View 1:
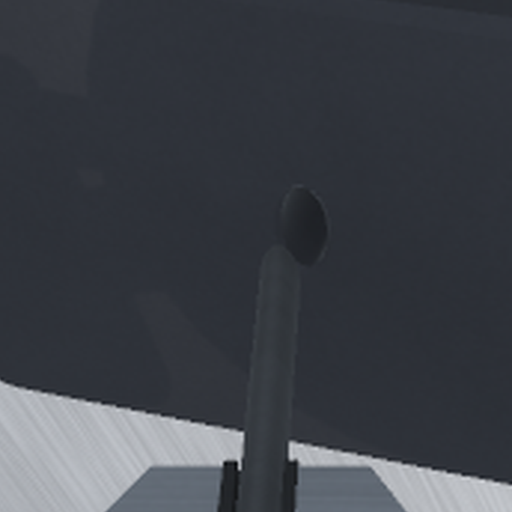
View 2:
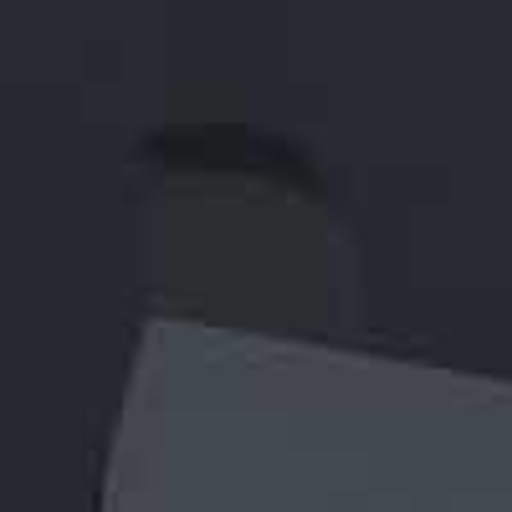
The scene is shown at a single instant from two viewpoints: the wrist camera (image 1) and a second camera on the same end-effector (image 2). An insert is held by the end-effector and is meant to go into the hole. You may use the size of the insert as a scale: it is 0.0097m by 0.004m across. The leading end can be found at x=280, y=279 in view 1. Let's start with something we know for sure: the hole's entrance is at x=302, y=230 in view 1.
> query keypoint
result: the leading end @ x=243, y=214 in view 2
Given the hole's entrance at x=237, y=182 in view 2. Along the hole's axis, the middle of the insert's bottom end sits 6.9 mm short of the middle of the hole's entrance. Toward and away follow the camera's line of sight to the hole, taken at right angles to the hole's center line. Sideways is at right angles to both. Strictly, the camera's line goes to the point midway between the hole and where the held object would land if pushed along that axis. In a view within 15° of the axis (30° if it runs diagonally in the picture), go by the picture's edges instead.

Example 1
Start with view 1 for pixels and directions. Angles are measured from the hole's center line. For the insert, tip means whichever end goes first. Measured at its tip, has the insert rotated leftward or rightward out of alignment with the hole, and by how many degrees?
Leftward, 13.8°
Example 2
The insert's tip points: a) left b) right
a
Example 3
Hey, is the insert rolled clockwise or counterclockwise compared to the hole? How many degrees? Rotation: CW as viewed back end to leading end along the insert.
Clockwise, 0.1°
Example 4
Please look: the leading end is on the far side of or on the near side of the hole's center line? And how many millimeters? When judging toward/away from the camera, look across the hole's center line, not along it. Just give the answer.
Far side, 0.8 mm
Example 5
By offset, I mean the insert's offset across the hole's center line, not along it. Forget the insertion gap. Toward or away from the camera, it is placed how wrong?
Too far away from the camera
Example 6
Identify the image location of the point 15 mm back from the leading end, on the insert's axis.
x=270, y=391
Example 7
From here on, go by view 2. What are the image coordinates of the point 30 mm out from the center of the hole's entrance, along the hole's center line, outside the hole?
x=355, y=402
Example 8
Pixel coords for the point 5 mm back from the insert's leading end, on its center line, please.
x=250, y=271
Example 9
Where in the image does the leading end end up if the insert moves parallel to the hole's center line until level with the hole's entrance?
x=223, y=174
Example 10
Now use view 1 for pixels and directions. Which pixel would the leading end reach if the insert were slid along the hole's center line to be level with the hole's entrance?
x=300, y=235
